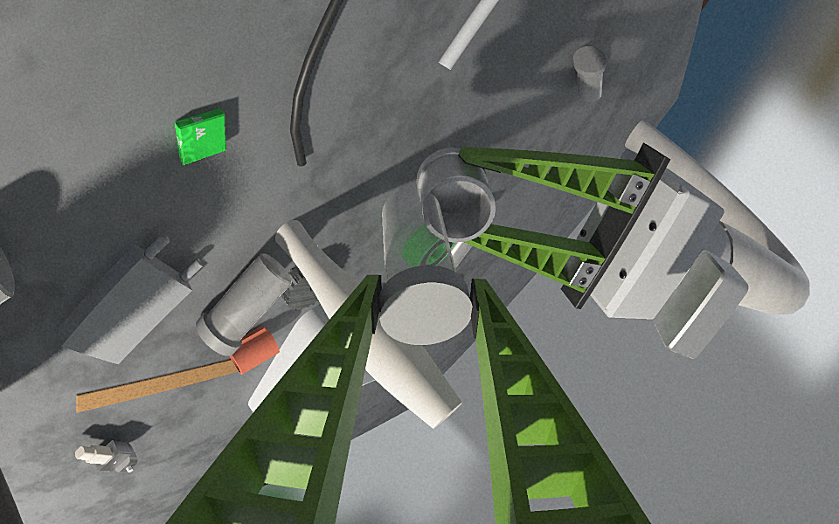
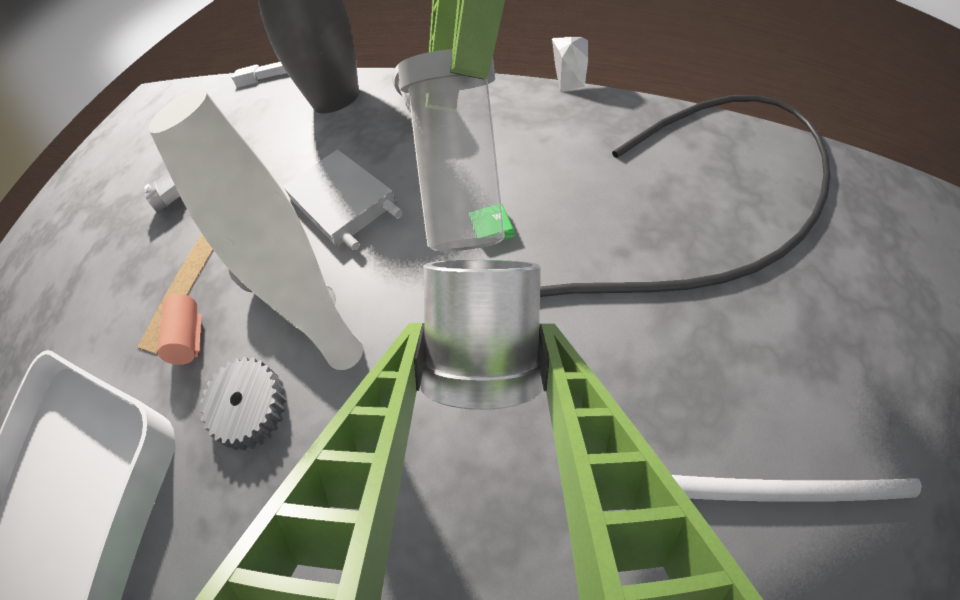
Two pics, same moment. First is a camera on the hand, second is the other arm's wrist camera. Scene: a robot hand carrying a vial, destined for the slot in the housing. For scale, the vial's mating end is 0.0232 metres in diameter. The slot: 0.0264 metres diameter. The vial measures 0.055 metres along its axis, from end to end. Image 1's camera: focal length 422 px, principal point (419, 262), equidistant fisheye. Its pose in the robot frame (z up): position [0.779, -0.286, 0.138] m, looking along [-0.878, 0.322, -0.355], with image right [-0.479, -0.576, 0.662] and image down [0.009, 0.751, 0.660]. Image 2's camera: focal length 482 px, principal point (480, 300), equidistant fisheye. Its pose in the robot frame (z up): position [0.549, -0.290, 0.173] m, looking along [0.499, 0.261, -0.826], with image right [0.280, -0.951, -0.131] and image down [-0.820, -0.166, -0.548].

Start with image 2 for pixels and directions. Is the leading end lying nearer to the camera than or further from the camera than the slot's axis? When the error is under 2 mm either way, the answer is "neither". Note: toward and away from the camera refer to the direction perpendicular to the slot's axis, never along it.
Further
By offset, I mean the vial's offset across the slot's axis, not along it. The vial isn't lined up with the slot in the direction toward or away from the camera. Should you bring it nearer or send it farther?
Nearer
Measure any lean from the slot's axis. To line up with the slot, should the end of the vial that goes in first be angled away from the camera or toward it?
toward
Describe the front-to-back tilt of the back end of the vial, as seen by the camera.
Leaning toward the camera
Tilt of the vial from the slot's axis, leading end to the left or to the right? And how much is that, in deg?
7 degrees right
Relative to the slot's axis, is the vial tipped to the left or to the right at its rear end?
Left
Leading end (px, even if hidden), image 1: (411, 211)
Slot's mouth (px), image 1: (459, 210)
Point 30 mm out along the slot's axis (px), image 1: (468, 248)
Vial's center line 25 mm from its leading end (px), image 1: (417, 251)
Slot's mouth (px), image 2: (482, 264)
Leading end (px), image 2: (466, 244)
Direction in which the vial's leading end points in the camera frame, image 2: [0.11, 0.96, 0.27]
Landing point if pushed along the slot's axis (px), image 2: (466, 258)
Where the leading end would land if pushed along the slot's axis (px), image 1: (411, 206)
